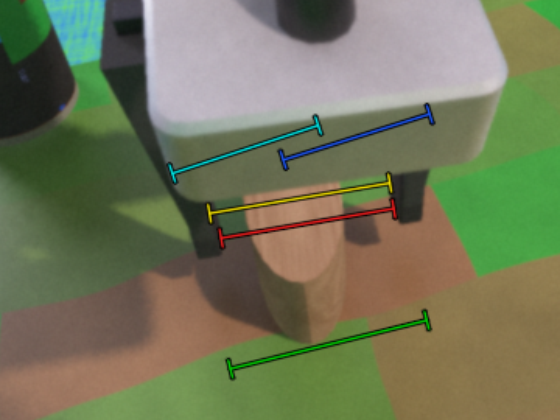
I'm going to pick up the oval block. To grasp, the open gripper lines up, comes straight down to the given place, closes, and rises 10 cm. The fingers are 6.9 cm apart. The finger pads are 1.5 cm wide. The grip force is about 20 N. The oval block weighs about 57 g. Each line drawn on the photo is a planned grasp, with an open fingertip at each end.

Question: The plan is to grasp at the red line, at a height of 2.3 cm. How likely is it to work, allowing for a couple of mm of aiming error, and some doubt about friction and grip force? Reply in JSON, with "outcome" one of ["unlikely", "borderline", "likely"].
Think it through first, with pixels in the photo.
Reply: Open fingertips: [221, 238] and [393, 208]
Way in: clear.
The fingers overlap it by 1.9 cm from their tips.
Width at the pads: 3.5 cm
Once gripped, the pads press on it head-on.
Weight: about 57 g
Center of mass: [296, 227], 0.1 cm horizontally from the middle of where it's gripped
The pads can hold that.
Answer: {"outcome": "likely"}
